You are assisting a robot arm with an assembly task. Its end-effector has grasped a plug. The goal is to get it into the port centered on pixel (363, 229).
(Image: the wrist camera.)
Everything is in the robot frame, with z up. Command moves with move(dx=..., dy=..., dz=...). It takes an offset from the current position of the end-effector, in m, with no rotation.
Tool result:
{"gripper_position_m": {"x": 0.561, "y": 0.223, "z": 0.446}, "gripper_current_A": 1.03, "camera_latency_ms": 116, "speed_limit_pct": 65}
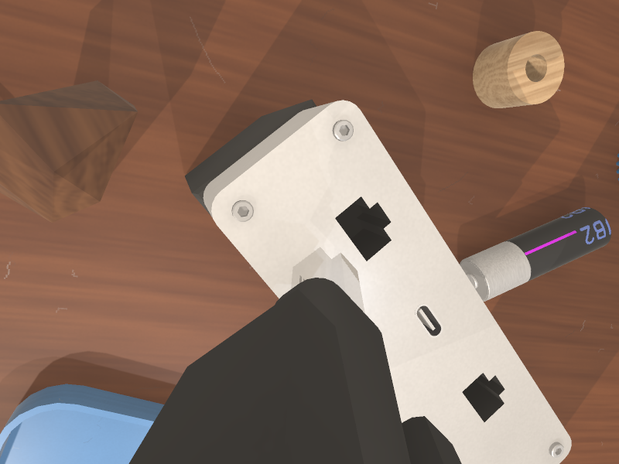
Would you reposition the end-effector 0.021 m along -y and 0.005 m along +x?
move(dx=0.005, dy=-0.021, dz=0.000)
